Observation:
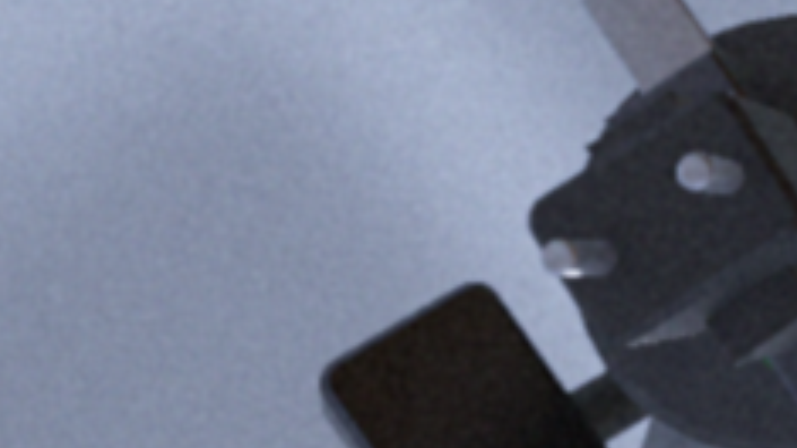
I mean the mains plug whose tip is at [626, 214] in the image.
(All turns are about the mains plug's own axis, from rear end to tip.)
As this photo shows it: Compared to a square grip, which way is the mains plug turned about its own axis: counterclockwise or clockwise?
Clockwise
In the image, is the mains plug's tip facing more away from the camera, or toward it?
Toward
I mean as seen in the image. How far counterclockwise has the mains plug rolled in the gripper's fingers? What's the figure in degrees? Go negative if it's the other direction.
-2
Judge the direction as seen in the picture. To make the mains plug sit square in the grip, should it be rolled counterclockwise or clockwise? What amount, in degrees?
2° counterclockwise
